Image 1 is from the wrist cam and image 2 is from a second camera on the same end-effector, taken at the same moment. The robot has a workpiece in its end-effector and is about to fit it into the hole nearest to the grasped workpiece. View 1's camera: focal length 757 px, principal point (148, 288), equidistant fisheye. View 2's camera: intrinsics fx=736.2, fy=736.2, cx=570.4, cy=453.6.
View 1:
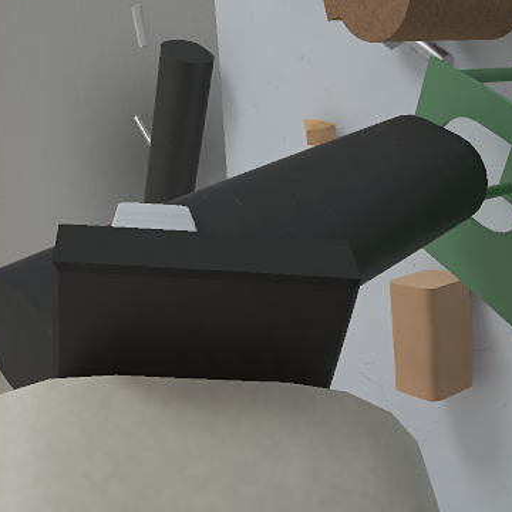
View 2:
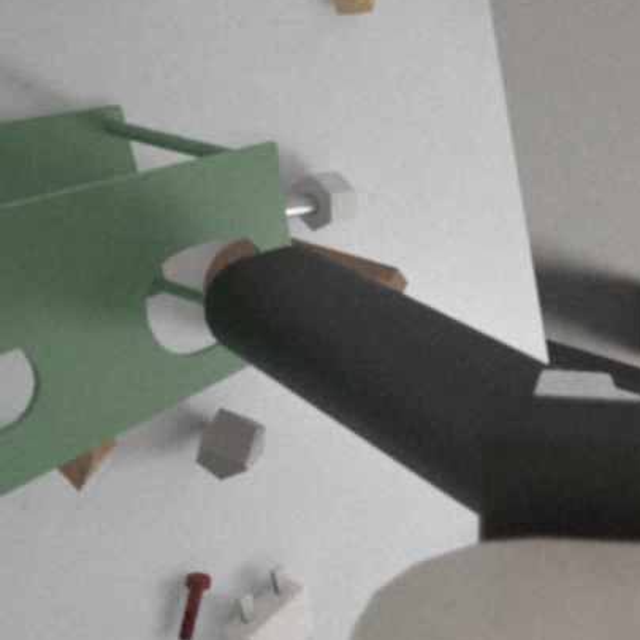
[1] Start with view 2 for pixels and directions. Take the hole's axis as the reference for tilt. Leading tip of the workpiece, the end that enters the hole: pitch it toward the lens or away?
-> Toward the lens
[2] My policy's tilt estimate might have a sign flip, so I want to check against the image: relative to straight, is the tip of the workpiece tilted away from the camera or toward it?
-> The tip is tilted away from the camera.
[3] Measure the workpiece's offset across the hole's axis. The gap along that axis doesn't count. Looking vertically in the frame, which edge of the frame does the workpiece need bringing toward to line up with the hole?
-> The bottom edge
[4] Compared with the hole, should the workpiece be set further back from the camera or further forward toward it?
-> Further forward
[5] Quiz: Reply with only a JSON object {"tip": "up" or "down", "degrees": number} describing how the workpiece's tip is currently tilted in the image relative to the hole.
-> {"tip": "up", "degrees": 7.7}
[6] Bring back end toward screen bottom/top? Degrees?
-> Toward screen top, 7.7°
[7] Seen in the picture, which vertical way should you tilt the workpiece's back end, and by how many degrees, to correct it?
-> Up, 7.7°
